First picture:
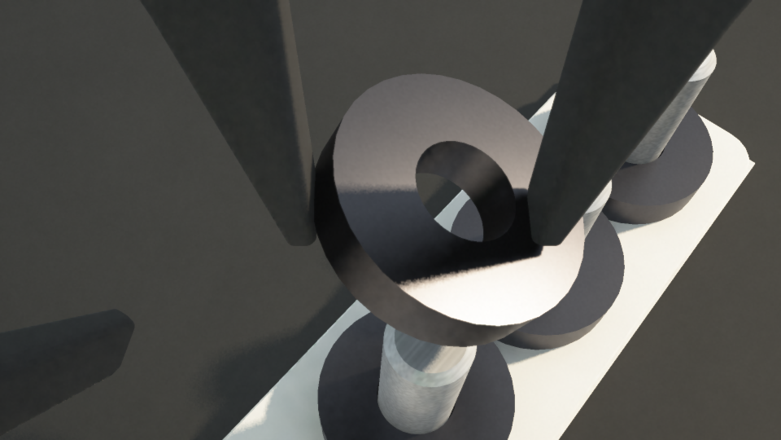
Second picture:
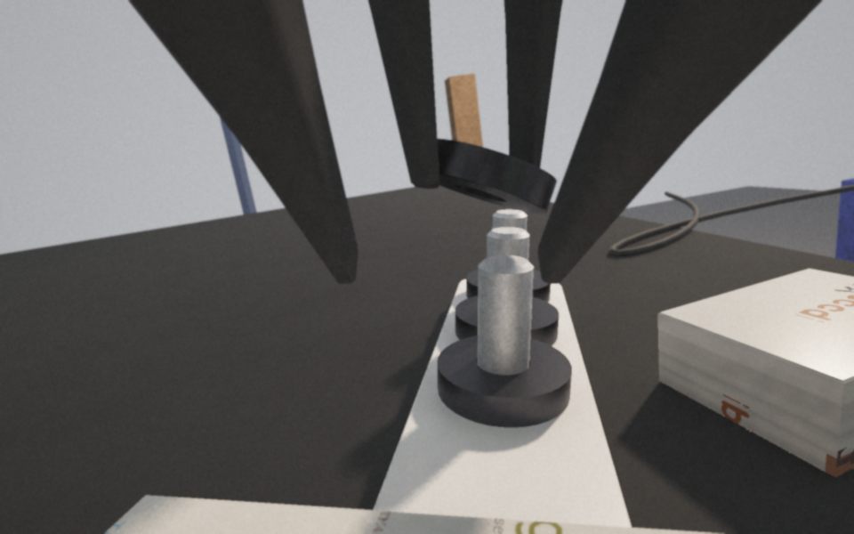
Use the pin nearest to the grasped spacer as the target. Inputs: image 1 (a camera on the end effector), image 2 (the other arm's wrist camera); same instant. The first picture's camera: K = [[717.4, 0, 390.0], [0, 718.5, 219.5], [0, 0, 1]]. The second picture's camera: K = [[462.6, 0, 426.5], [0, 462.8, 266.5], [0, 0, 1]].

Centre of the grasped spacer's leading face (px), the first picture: [436, 219]
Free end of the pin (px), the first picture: [431, 337]
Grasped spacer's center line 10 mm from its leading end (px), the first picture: [465, 191]
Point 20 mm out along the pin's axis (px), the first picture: [442, 294]
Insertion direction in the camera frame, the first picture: [-0.04, 0.50, 0.87]
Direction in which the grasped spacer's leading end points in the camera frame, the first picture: [-0.41, 0.45, 0.79]
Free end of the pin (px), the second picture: [505, 260]
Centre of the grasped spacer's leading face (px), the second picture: [480, 193]
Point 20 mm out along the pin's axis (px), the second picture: [507, 199]
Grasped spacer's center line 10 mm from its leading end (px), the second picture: [489, 164]
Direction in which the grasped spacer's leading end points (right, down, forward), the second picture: [-0.30, 0.95, 0.08]
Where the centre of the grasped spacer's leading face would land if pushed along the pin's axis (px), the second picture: [479, 252]
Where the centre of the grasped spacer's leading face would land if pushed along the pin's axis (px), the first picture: [426, 271]
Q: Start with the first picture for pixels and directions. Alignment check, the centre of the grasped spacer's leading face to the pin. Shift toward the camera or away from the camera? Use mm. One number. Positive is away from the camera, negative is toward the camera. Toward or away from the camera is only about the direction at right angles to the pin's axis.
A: -13
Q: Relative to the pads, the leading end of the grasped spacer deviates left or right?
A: Left
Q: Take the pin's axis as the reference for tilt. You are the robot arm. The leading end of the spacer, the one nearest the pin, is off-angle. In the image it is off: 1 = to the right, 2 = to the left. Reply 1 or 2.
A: 2
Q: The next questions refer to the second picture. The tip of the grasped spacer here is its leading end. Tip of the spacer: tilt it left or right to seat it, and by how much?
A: Right by 17.2°
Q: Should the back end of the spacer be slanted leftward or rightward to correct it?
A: It should be slanted leftward.
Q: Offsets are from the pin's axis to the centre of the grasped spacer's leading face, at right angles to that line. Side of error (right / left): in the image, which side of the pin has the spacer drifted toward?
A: Left
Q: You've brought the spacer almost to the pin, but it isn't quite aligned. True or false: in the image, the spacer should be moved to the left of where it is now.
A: False
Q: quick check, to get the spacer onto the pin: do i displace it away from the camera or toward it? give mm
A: toward the camera, 11 mm
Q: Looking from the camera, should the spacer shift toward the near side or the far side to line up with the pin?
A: Near side
